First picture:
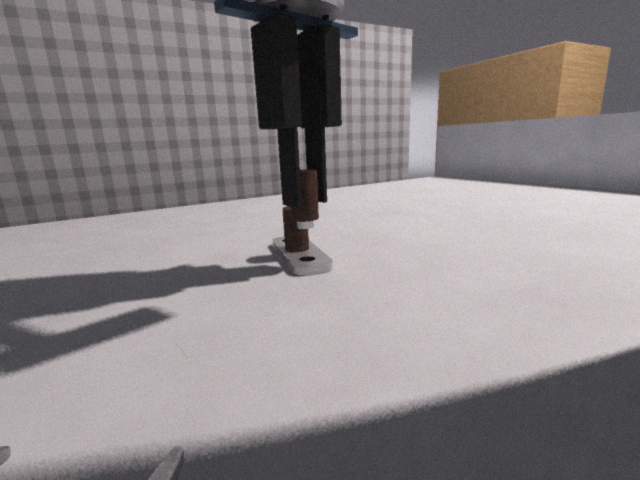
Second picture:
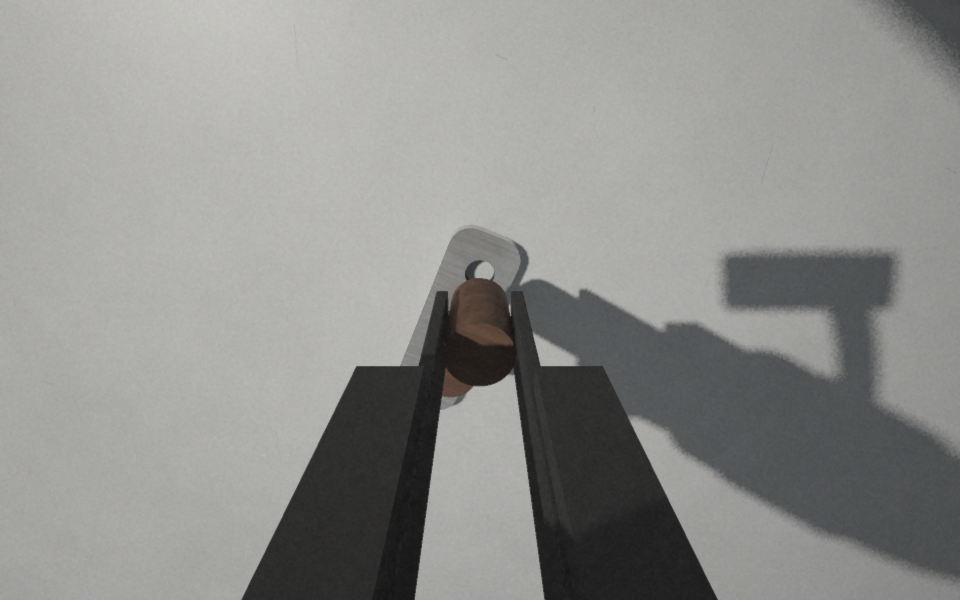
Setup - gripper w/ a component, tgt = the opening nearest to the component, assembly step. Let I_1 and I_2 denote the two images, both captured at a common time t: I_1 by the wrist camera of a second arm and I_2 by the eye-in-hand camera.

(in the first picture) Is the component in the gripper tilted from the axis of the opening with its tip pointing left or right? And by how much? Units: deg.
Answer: 0.0 degrees
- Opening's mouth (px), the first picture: [307, 258]
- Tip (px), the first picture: [305, 227]
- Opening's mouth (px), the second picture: [479, 274]
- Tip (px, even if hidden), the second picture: [479, 297]
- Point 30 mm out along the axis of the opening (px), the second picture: [479, 302]
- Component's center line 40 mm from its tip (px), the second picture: [479, 351]
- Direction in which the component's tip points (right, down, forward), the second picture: [0.00, -0.38, 0.92]
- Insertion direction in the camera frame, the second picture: [0.00, -0.38, 0.92]
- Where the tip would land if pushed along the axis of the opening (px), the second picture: [479, 274]
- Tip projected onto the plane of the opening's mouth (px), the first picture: [307, 258]
